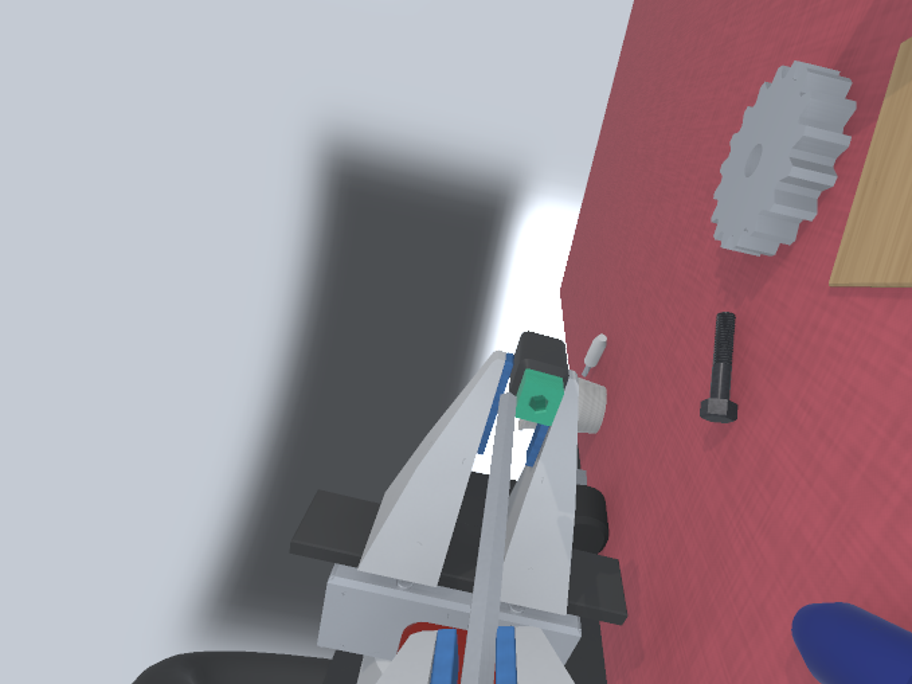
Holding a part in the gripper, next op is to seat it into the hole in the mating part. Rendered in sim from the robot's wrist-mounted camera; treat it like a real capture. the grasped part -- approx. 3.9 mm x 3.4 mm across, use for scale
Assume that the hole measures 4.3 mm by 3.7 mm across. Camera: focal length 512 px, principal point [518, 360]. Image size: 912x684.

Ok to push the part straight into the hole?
No. Roll the part 7° clockwise, as seen from its back end. Move the part 6 mm right and 3 mm farther from the camera. Then guide it straight in.
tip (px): [507, 399]
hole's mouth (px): [538, 404]
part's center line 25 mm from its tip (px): [499, 480]
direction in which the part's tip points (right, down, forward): [0.04, -0.46, 0.89]
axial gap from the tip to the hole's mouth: 3 mm
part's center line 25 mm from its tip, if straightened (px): [501, 481]
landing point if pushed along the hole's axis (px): [508, 391]
